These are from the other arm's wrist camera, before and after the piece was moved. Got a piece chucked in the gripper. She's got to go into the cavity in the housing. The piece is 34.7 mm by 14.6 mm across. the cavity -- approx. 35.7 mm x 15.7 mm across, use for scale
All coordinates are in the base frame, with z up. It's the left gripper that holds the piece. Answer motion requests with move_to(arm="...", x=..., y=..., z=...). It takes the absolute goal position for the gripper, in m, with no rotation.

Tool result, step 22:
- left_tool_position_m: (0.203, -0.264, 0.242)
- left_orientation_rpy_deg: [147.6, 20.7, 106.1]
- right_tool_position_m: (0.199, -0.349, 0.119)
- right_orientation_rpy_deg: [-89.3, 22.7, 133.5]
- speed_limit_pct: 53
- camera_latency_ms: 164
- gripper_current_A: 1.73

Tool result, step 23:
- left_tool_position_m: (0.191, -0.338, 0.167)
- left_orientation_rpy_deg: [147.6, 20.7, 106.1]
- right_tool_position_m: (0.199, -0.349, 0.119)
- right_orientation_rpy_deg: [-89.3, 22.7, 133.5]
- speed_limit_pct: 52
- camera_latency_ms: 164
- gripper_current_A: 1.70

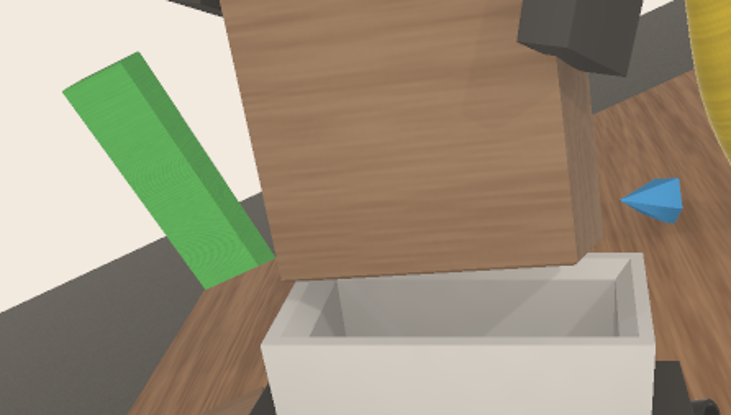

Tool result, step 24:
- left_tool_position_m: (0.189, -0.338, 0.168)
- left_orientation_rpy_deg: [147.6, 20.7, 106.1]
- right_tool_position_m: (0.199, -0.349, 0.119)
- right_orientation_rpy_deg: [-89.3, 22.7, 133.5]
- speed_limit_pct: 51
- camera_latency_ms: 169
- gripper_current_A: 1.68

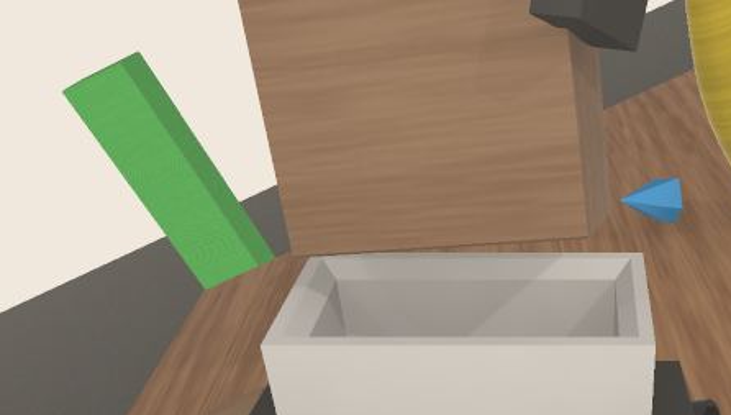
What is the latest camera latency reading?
169 ms
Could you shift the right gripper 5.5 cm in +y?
move_to(arm="right", x=0.199, y=-0.294, z=0.119)
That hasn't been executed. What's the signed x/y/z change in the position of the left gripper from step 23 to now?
(-0.002, 0.000, 0.001)
